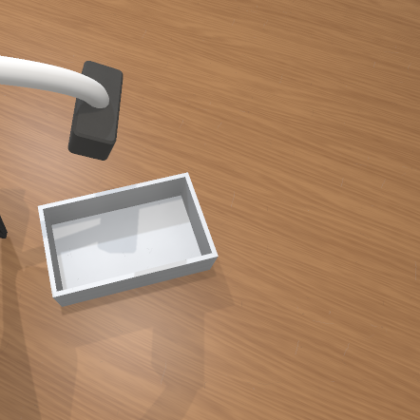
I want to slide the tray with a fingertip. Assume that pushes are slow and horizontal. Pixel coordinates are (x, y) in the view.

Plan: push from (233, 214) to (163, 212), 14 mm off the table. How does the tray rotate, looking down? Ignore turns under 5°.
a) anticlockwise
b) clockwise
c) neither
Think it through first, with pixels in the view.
In the view, it goes mostly left.
The center of mass is at (126, 240).
The push's line passes above the center of mass.
Pushing left, above the center of mass, turns it counterclockwise.
Answer: a
